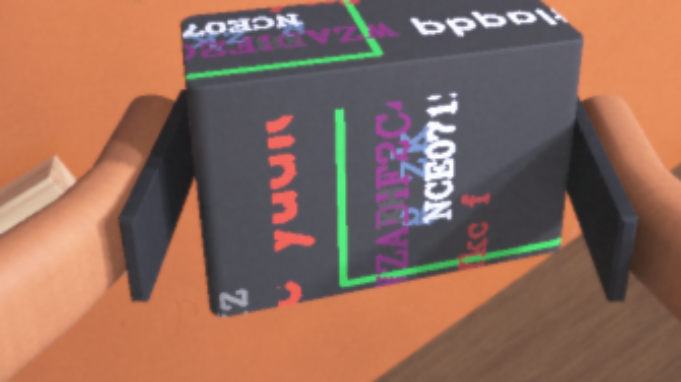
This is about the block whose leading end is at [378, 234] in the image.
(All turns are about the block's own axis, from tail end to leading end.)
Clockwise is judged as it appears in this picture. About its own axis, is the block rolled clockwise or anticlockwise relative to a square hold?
anticlockwise
